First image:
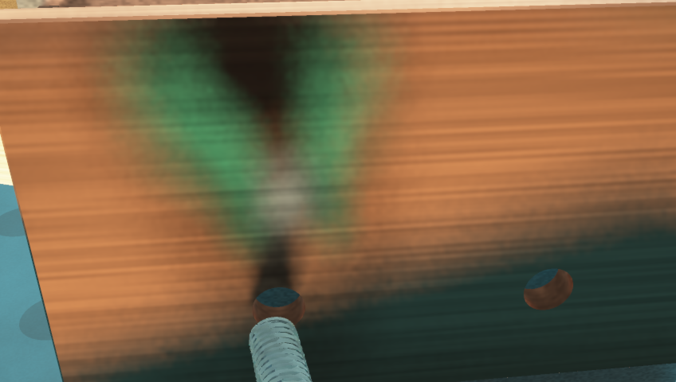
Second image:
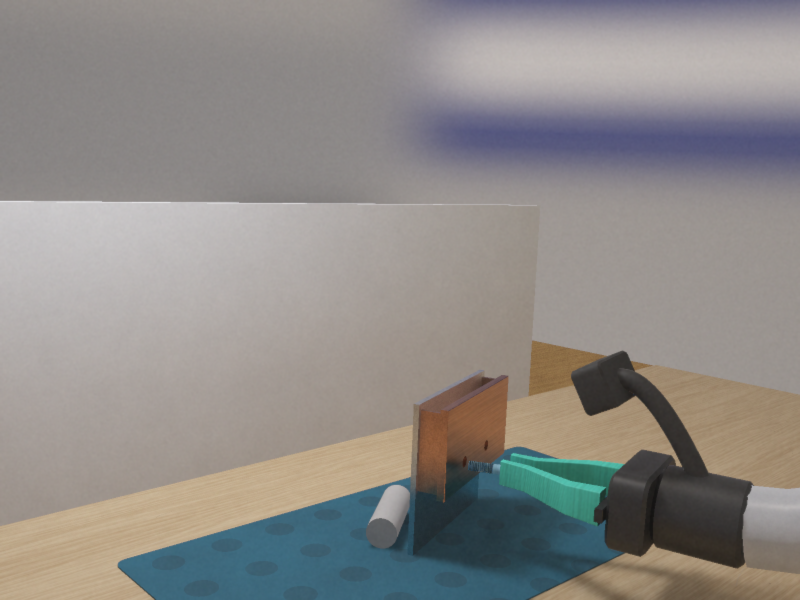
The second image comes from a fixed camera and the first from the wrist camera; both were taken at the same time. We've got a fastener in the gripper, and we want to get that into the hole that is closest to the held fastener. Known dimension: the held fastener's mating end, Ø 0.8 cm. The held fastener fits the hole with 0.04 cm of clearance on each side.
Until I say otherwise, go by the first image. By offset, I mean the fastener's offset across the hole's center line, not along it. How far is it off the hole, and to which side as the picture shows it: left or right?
1 mm to the left
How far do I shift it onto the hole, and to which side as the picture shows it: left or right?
1 mm to the right
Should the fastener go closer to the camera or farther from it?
Closer
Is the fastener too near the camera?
No
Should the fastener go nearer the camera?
Yes
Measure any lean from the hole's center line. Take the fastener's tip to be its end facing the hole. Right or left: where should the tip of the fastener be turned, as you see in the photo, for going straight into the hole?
right
